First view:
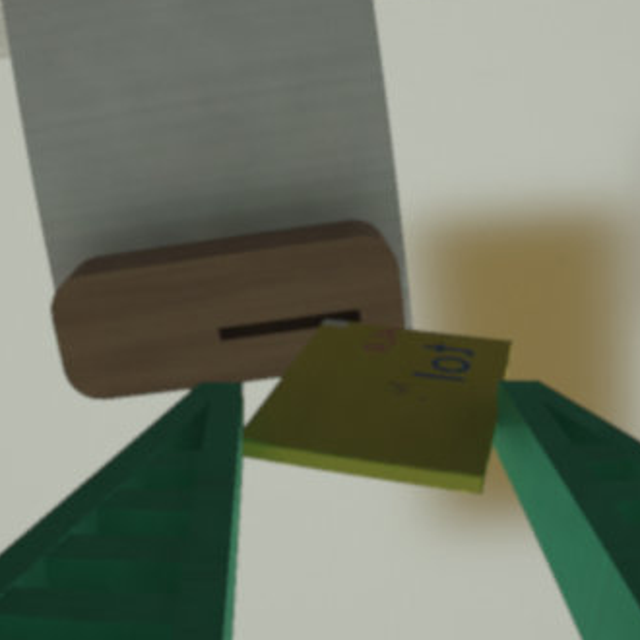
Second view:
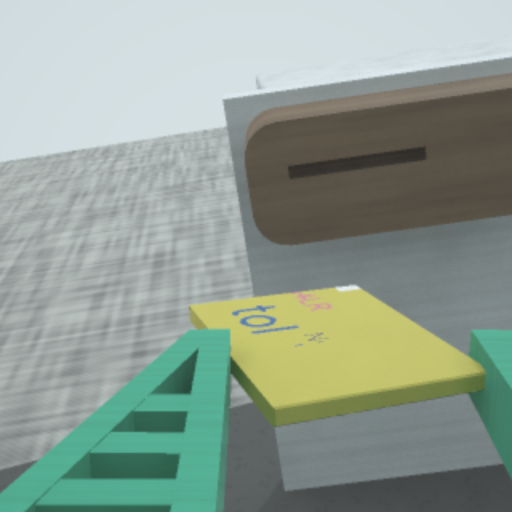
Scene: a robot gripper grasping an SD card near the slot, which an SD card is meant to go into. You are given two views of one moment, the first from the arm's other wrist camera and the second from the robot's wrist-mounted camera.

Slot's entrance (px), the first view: (289, 325)
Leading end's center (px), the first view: (417, 337)
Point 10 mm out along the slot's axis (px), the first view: (290, 344)
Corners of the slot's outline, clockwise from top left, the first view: (217, 328), (360, 308), (361, 322), (220, 341)
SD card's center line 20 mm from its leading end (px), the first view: (383, 409)
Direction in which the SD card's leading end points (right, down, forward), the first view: [0.33, -0.33, 0.89]
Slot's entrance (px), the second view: (357, 163)
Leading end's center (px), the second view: (274, 301)
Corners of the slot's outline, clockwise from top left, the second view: (287, 166), (425, 146), (426, 159), (289, 179)
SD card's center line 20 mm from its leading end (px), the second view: (336, 354)
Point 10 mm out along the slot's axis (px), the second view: (364, 177)
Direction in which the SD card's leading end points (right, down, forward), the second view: [-0.33, -0.23, 0.92]
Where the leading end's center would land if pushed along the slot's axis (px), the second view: (269, 219)
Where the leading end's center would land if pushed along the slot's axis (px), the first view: (382, 265)
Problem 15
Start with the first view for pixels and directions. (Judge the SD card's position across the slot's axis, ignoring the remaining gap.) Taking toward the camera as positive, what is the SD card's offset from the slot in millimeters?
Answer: 6.3 mm
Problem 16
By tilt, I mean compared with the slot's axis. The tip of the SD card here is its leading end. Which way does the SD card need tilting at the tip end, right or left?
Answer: Left
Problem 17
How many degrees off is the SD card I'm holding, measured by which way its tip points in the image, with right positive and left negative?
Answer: 19°
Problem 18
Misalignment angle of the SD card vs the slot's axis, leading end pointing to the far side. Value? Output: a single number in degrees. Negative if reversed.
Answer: 0
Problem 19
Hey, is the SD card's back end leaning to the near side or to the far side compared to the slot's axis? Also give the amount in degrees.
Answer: 0°
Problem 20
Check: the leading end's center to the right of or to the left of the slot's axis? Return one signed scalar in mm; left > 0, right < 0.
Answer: -17.5
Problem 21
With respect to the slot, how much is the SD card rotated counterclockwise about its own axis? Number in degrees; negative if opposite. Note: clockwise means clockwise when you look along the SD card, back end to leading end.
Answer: -8
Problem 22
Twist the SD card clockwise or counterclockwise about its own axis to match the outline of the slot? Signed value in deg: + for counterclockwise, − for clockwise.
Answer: +8
